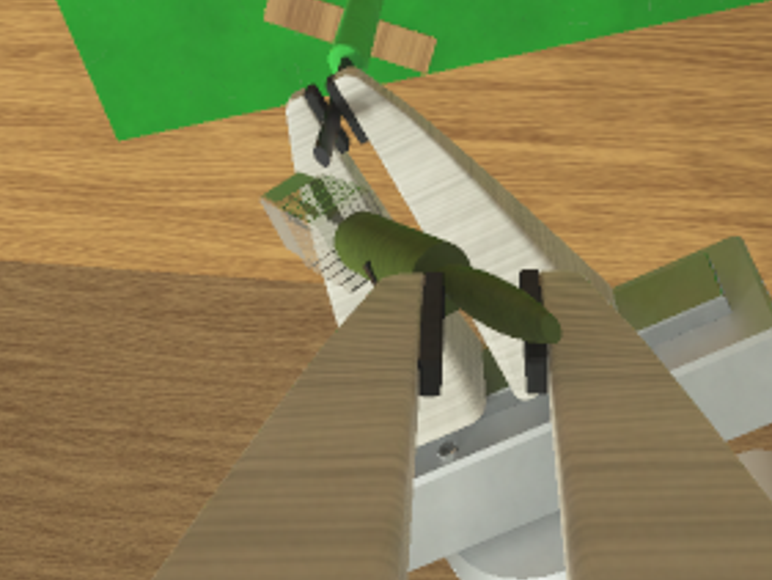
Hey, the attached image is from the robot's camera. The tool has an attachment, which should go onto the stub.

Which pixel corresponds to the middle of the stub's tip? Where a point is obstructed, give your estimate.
(321, 156)
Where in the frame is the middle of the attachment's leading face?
(293, 210)
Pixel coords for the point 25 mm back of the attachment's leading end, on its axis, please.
(337, 230)
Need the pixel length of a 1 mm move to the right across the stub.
4.9
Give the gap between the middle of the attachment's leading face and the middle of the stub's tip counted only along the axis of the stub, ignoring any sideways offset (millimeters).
23.6 mm
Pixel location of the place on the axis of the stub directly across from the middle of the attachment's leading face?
(304, 218)
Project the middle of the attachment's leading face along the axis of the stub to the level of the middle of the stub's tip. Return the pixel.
(312, 149)
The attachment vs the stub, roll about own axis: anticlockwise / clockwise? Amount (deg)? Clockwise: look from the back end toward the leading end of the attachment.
clockwise, 2°
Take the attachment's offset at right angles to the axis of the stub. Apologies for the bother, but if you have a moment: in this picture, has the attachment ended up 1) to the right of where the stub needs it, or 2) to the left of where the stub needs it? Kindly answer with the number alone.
2
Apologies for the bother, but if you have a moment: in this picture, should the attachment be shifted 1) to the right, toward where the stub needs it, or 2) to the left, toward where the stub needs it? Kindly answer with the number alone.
1
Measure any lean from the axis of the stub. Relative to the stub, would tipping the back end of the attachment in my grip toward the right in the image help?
No
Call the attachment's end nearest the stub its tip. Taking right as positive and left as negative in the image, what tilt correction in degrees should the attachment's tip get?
18°
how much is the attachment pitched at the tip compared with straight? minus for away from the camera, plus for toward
-29°
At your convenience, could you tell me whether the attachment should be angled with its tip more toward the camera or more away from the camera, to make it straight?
Toward
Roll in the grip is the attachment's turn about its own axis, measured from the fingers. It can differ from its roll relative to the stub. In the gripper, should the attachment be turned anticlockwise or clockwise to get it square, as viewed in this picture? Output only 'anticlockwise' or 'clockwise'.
clockwise
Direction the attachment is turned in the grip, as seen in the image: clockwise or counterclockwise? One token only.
counterclockwise
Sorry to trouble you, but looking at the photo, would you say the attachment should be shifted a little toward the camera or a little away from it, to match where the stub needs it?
away
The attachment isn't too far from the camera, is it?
No, it isn't.
